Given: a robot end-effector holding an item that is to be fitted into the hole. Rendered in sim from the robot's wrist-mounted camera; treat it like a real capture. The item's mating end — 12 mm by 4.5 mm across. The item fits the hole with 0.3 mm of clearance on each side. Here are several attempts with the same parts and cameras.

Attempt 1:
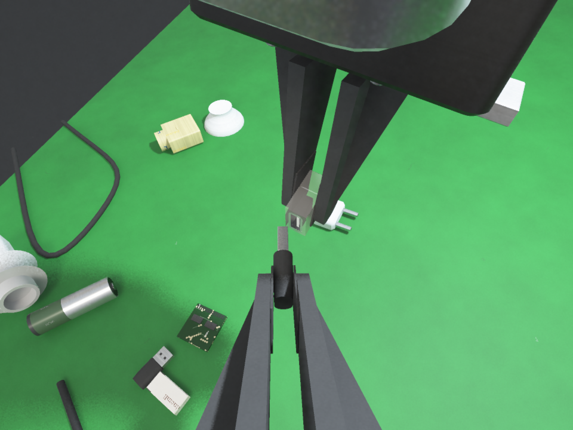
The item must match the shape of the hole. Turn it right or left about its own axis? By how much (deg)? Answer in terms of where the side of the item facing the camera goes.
0°
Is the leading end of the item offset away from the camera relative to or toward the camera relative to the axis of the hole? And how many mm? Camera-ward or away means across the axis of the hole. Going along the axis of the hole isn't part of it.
toward, 4.0 mm
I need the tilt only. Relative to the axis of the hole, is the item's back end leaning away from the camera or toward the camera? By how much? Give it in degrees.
toward, 16°
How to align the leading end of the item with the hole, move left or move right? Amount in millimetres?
right, 2.2 mm
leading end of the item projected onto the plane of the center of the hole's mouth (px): (293, 216)

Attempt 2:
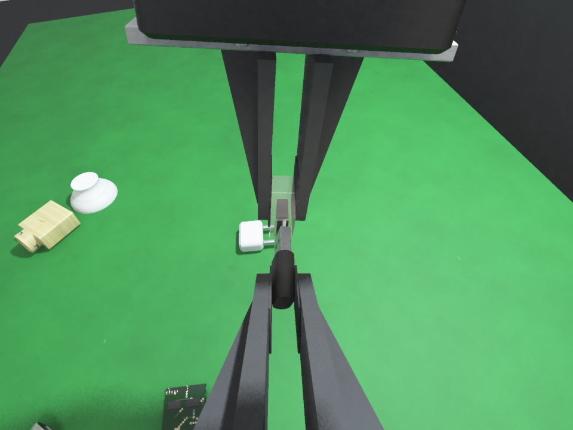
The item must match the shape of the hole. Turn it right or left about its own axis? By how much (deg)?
left, 11°
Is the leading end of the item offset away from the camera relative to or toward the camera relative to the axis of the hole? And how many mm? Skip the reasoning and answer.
toward, 2.2 mm
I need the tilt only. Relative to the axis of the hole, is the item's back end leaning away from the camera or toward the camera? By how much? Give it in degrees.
0°
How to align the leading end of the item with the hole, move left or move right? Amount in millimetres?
left, 0.1 mm
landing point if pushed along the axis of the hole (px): (282, 225)

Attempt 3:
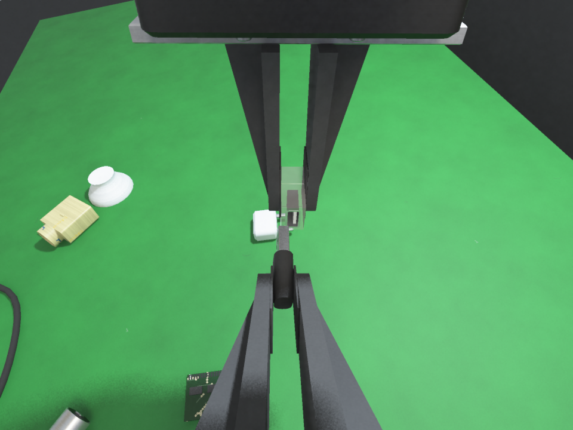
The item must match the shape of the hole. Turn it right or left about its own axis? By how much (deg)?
left, 4°
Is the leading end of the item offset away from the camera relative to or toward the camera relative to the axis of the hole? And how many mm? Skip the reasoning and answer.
toward, 1.8 mm
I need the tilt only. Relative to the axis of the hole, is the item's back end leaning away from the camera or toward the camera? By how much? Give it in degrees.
0°
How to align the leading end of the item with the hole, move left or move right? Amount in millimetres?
right, 4.8 mm
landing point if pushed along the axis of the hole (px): (282, 217)

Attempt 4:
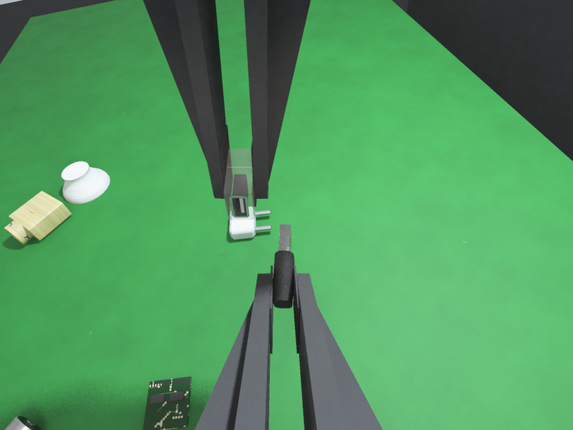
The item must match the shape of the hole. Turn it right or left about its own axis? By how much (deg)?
right, 5°
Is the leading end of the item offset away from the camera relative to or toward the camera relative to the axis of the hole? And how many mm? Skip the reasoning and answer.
away, 13.5 mm
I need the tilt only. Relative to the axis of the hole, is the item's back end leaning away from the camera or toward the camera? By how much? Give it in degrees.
away, 7°
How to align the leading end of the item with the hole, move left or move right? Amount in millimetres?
left, 19.5 mm
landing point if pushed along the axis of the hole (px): (286, 226)
